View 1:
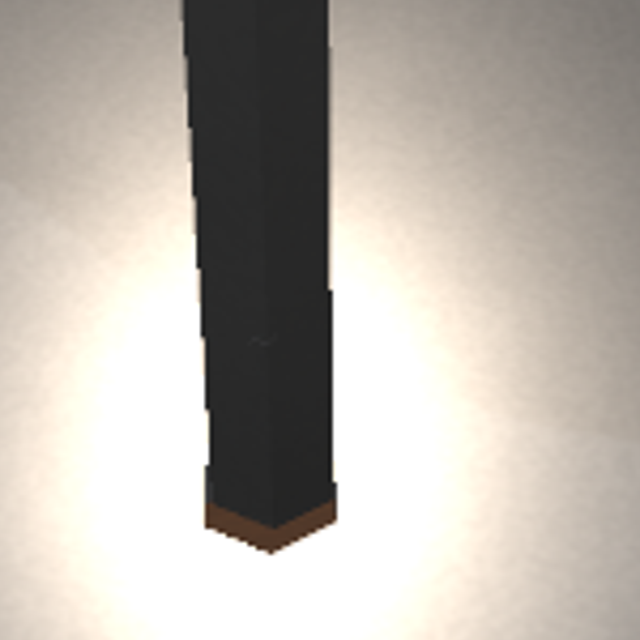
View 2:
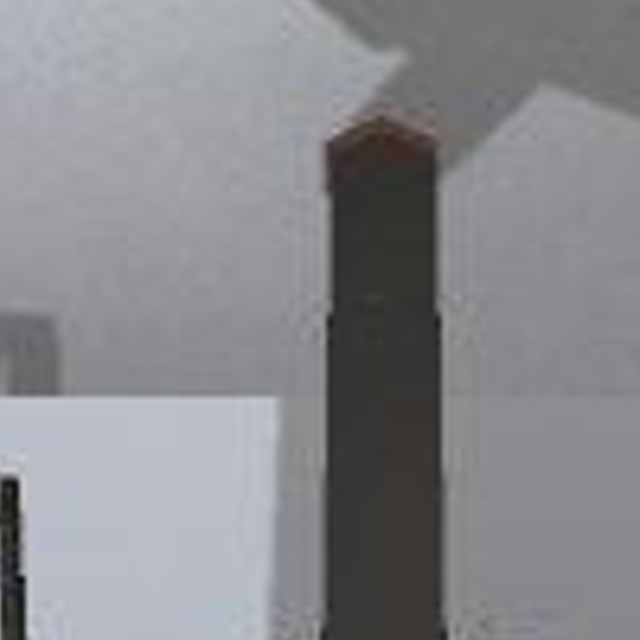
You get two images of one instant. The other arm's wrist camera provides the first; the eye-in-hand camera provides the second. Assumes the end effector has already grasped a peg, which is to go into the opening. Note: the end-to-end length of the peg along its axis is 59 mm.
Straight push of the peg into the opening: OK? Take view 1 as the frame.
Yes. It's lined up and straight, so push it straight in.
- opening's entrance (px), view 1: (269, 494)
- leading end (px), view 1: (271, 478)
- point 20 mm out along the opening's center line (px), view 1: (261, 257)
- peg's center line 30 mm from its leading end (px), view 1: (258, 101)
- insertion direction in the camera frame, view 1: [-0.02, 0.63, 0.77]
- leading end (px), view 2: (384, 174)
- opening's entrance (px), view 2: (381, 167)
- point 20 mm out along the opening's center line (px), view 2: (381, 374)
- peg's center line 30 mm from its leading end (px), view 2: (384, 499)
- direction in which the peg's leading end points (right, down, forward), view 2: [0.00, -0.75, 0.66]
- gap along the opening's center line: 1.1 mm
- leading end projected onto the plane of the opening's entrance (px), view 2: (384, 164)
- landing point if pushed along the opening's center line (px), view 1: (272, 490)
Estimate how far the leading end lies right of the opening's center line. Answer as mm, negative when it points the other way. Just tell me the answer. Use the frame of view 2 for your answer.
0.2
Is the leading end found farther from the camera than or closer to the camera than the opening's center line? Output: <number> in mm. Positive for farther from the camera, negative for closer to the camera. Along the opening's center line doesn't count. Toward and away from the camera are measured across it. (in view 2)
-0.3
